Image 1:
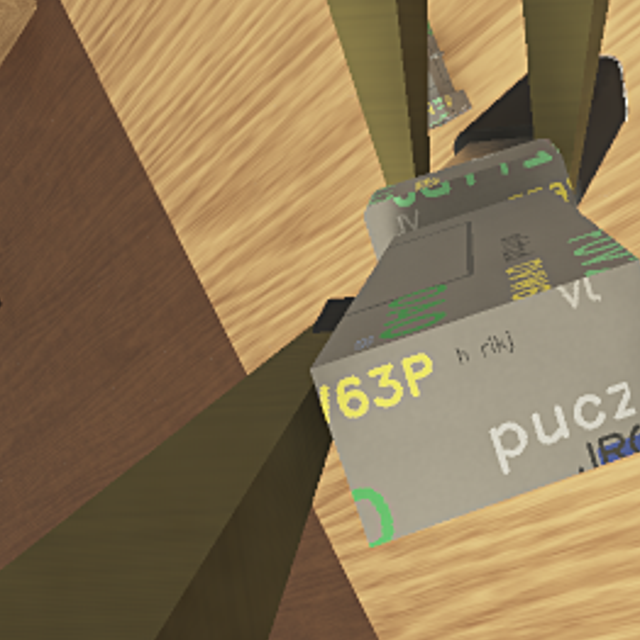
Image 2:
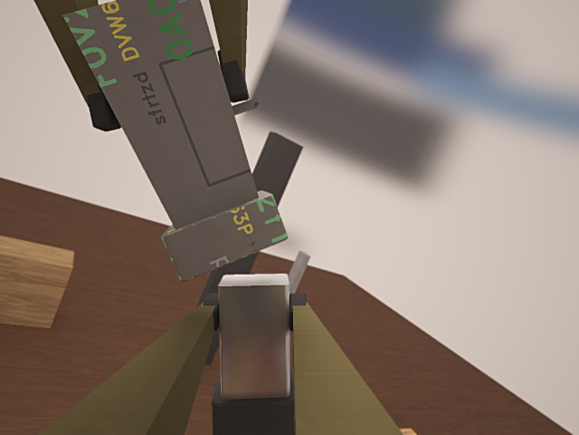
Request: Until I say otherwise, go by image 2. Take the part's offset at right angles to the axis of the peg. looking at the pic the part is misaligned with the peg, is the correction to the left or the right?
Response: to the right
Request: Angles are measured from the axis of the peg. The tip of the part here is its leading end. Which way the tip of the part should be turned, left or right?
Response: It should be turned to the left.
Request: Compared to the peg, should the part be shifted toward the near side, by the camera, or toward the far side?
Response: Toward the far side, 3 mm.
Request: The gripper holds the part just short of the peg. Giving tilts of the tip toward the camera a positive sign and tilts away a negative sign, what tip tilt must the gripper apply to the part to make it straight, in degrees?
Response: +4.9°
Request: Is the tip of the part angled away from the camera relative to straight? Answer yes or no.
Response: yes
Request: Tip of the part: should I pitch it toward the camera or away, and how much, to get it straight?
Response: Toward, 4.9°
